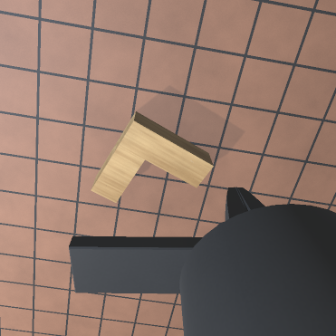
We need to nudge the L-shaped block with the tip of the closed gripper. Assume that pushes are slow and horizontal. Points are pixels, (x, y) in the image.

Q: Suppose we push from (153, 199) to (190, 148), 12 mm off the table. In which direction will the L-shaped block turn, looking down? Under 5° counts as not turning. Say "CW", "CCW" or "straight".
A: CCW

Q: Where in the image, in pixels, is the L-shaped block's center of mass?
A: (147, 157)
